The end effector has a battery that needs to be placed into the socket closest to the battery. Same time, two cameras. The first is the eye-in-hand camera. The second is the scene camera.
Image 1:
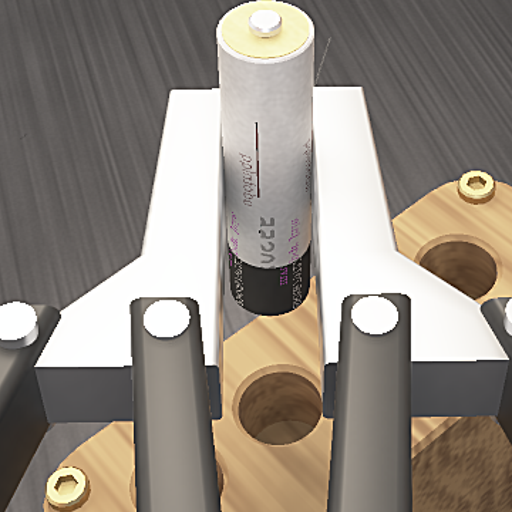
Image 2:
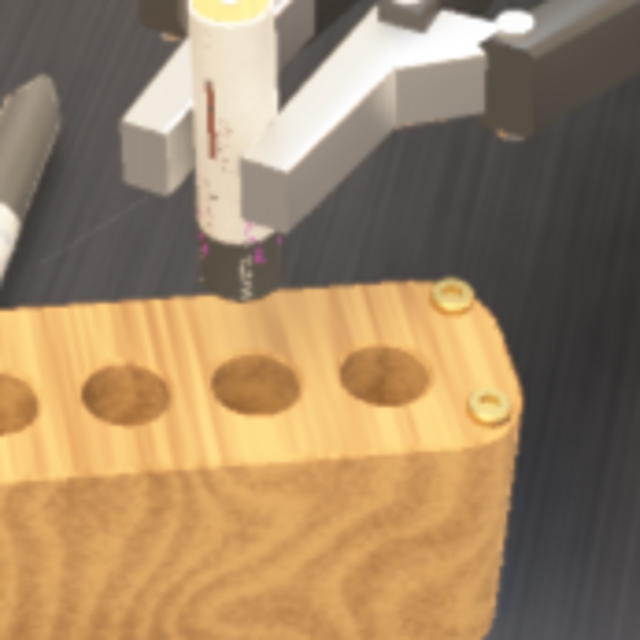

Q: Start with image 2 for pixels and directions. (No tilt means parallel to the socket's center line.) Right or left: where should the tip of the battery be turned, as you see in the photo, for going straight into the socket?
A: left

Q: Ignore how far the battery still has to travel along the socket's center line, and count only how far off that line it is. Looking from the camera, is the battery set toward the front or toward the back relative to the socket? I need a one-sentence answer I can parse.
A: It is set toward the front.

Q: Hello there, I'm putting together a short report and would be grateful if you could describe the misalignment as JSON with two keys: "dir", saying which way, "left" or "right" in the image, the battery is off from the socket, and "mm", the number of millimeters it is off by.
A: {"dir": "left", "mm": 2.6}

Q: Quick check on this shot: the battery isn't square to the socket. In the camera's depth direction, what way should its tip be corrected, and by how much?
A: Away from the camera, 3°
